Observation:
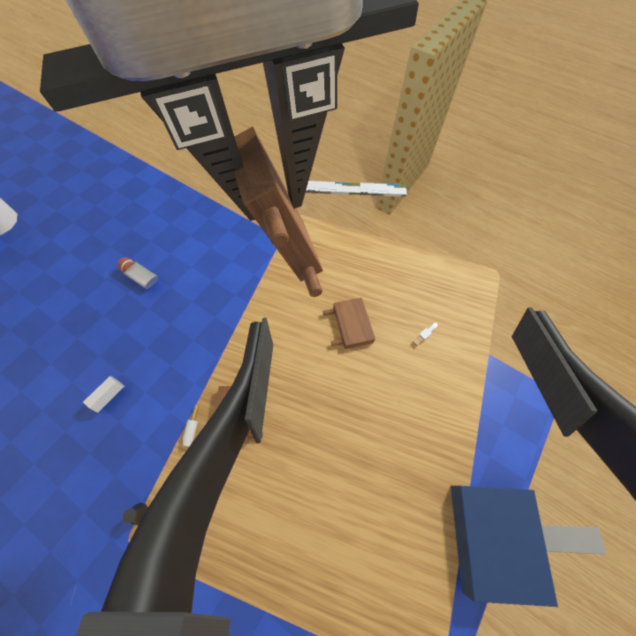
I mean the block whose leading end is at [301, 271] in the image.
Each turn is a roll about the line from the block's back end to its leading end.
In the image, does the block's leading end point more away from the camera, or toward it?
toward

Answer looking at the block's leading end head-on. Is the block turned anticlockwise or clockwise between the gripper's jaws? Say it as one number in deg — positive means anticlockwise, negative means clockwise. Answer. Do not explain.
15

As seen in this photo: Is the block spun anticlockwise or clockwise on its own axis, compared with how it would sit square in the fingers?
anticlockwise

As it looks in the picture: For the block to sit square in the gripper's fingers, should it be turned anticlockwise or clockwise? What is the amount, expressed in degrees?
clockwise, 15°
